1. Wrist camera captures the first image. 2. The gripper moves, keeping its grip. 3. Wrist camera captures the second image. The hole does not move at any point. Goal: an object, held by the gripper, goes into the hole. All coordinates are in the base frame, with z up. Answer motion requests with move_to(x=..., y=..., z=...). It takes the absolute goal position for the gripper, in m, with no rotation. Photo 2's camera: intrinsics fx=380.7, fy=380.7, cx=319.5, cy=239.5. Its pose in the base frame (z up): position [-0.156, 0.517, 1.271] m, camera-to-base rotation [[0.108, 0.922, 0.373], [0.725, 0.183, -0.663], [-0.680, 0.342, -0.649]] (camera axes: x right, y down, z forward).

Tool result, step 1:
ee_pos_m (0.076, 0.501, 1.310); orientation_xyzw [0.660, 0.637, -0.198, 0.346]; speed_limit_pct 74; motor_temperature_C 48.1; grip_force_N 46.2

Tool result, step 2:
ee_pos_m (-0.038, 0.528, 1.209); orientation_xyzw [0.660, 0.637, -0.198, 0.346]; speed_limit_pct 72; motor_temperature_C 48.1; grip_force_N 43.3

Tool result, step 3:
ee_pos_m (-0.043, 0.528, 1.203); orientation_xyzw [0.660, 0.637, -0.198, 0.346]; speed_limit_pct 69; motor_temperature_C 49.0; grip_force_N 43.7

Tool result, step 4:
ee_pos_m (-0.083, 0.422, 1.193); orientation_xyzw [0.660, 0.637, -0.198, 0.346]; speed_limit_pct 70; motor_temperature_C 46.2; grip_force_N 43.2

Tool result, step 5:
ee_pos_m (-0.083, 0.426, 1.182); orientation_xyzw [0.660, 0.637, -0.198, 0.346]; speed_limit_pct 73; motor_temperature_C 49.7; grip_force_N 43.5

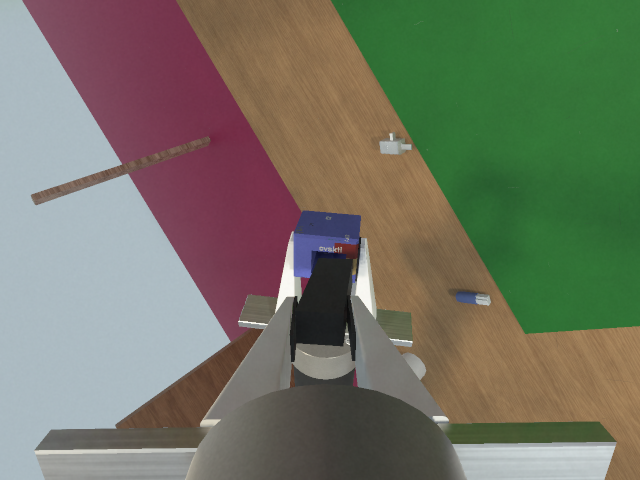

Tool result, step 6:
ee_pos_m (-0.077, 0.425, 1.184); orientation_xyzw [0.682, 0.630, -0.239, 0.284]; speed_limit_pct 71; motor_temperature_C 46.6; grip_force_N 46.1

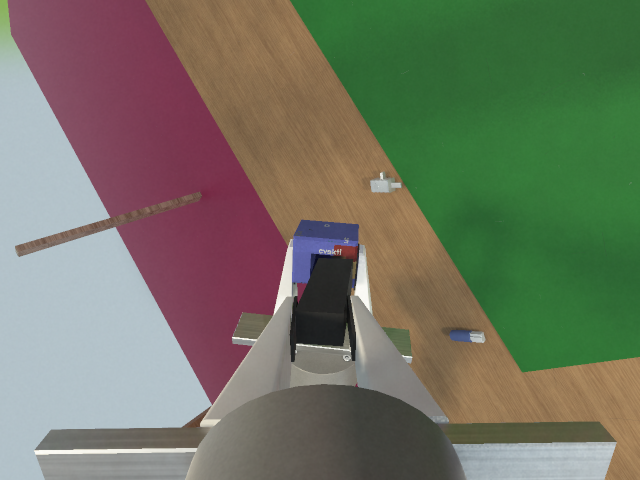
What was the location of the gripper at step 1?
(0.076, 0.501, 1.310)

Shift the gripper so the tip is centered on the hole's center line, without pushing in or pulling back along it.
move_to(x=-0.074, y=0.421, z=1.187)

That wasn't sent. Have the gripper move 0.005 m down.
move_to(x=-0.077, y=0.425, z=1.179)

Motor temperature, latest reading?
46.6 C
